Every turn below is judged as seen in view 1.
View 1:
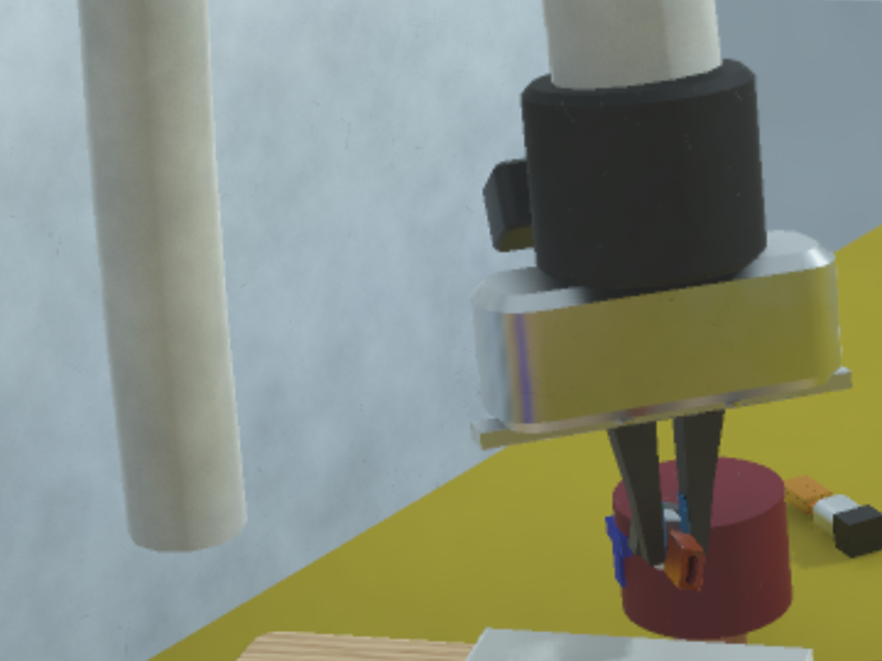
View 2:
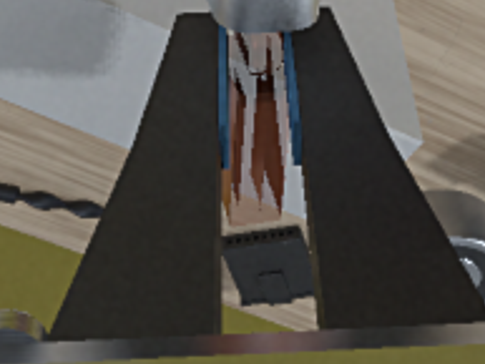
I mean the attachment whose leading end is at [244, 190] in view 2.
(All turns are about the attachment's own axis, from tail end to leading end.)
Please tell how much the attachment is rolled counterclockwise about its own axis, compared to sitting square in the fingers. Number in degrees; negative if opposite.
-12

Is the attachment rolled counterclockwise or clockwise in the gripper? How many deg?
12° clockwise
